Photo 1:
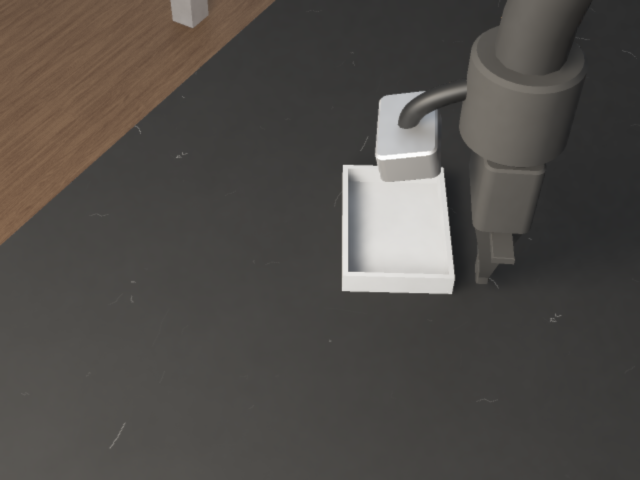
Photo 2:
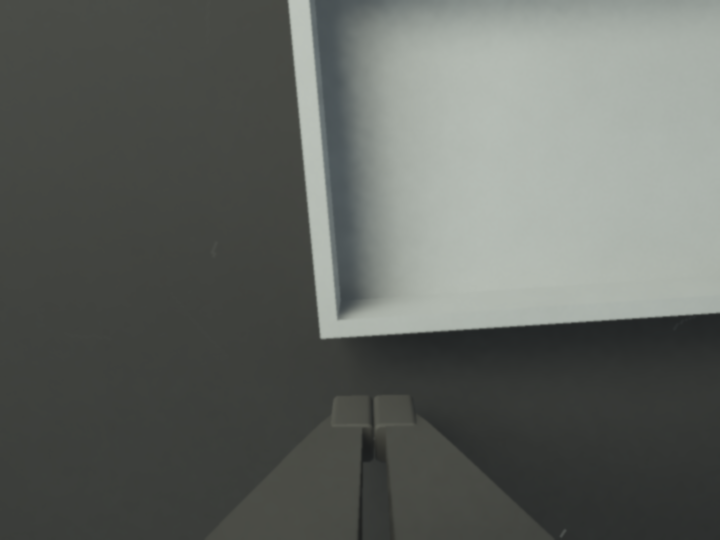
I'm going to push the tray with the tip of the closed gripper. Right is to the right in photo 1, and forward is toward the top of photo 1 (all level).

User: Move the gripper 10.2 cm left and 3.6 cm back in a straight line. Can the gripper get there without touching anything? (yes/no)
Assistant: no
